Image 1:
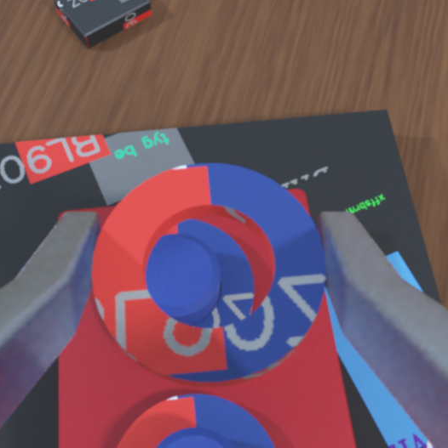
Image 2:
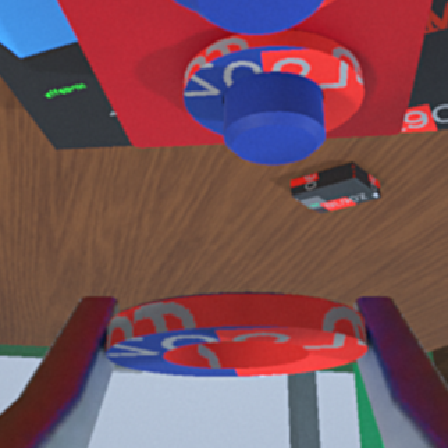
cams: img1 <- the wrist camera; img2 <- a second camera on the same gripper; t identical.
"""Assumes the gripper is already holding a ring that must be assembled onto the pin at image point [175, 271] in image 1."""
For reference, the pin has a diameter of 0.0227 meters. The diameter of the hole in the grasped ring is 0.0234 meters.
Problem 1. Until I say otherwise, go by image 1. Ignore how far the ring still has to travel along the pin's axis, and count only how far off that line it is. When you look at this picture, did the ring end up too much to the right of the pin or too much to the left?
right
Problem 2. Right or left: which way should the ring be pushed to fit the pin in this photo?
It should be pushed to the left.
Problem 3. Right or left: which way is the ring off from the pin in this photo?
It's off to the right.
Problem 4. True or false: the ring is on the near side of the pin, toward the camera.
True
